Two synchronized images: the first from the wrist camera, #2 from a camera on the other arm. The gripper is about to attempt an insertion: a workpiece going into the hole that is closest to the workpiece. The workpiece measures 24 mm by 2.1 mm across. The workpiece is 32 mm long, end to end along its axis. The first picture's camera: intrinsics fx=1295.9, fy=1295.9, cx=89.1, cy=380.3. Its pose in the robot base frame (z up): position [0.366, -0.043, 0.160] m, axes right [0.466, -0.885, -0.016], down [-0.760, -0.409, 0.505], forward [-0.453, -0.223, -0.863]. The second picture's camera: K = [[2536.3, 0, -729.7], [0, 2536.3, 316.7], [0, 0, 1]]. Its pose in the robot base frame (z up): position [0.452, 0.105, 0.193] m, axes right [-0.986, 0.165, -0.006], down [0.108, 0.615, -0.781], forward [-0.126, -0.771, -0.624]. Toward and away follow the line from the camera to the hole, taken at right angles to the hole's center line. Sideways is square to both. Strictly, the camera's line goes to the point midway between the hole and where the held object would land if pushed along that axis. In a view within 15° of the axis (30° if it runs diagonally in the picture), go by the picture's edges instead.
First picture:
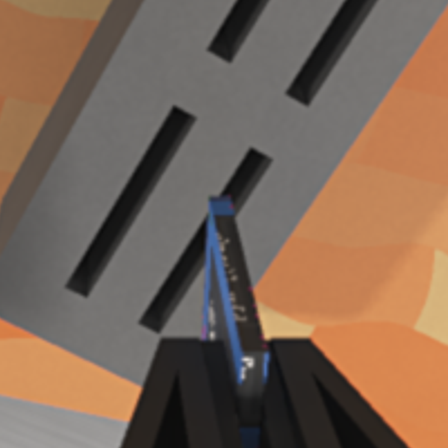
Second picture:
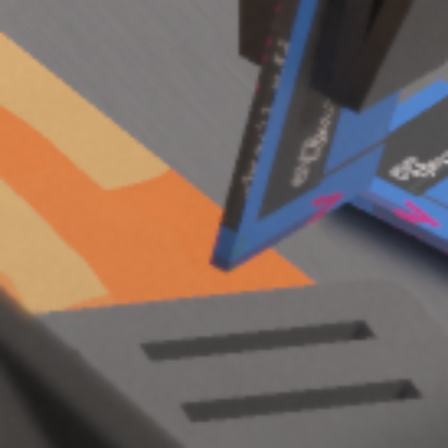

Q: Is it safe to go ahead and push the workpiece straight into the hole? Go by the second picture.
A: Not yet. Turn the workpiece 29° clockwise, as seen from its tail end. Then slide it straight in.
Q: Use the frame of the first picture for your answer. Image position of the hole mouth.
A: x=203, y=244
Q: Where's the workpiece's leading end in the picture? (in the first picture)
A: x=213, y=303
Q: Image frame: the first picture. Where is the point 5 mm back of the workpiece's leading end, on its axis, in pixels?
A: x=217, y=325
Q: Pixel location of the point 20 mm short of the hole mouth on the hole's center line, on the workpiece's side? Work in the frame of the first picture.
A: x=214, y=326
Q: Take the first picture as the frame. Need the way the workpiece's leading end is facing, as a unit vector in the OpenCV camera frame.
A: [0.00, -0.51, 0.86]
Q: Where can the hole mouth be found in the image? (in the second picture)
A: x=258, y=340
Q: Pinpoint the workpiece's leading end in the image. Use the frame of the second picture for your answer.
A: x=291, y=225
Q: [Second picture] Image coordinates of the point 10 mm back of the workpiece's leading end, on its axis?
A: x=315, y=143
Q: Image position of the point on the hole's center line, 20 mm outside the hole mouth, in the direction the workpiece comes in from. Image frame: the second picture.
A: x=306, y=184
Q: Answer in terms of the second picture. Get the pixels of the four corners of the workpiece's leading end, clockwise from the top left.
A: x=208, y=265, x=353, y=178, x=371, y=188, x=226, y=275
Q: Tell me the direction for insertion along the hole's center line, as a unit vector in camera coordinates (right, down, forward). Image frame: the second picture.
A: [0.01, 0.78, 0.62]
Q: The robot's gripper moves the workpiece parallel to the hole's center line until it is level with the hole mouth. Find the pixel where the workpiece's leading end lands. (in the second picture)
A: x=256, y=340
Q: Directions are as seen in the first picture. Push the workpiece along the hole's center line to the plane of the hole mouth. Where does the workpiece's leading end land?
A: x=204, y=244
